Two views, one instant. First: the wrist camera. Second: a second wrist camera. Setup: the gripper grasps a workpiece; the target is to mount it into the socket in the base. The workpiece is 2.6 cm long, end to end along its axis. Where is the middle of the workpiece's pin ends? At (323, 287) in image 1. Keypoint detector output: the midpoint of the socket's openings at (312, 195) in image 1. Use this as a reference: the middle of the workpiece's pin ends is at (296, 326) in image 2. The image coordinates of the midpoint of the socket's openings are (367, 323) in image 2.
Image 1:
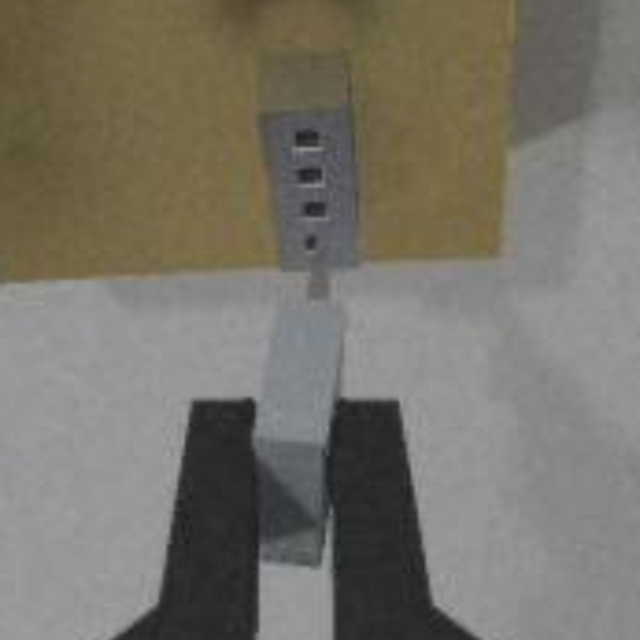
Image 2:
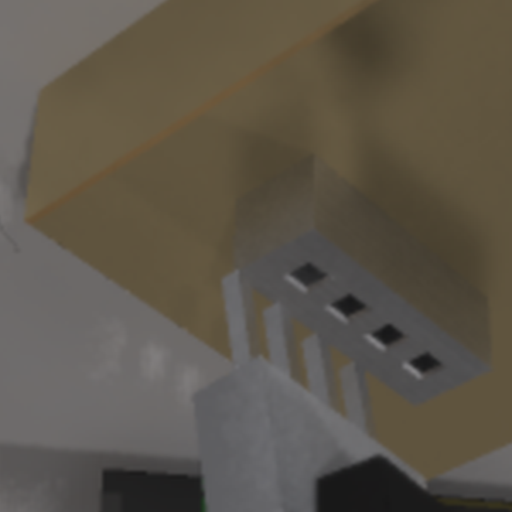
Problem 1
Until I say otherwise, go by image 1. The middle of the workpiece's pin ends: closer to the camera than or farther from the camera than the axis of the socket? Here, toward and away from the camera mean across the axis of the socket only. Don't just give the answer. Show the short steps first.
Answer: Image 1: tip at (323, 287), socket at (312, 195)
Image 2: tip at (296, 326), socket at (367, 323)
Let g be the gap along the axis, d the offset away from image 1's camera, and s the offset to the right in image 1
s ≈ 1.0 mm
In image 1 it looks 9.2 mm out along the axis: 0.75 g + 0.67 d = 9.2
In image 2 it looks 0.1 mm out along the axis: 0.79 g - 0.5 d + 0.36 s = 0.1
Solving: g = 4.9 mm, d = 8.3 mm
Answer: Farther
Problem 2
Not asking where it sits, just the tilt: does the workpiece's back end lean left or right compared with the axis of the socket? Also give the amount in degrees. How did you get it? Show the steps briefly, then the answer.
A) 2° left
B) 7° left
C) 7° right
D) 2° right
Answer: Tip at (323, 287)
20 mm back along its center line: (298, 451)
If it were straight, that would be at (326, 459)
The difference has a component of 27.7 px left
At about 10.99 px/mm, that's 27.7 / 10.99 = 2.5 mm
Its back end leans asin(2.5 / 20) = 7° that way, so its tip points right
Answer: B
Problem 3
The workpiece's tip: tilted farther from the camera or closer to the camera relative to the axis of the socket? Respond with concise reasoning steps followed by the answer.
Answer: If it were straight, the workpiece would be seen about 52° from end-on
It's seen about 49° from end-on
Its back end leans 52 - 49 = 3° closer to the camera, so its tip points farther from the camera
Answer: Farther
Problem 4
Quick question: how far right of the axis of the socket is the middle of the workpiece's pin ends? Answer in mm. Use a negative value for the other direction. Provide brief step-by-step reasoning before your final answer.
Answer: Tip at (323, 287), socket at (312, 195)
Gap along the axis ≈ 5.0 mm
Pushed straight in, it lands at (323, 248)
Its miss has a component of 10.6 px right
Scale that way ≈ 10.11 px/mm
Offset = 10.6 / 10.11 = 1.0 mm
Answer: 1.0
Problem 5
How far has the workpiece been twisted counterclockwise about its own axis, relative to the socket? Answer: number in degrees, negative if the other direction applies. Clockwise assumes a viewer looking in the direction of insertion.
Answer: -5
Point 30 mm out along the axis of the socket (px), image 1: (314, 461)
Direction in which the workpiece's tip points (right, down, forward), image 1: [0.13, -0.82, 0.55]
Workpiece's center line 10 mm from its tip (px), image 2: (312, 428)
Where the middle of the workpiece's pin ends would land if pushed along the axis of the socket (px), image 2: (296, 276)
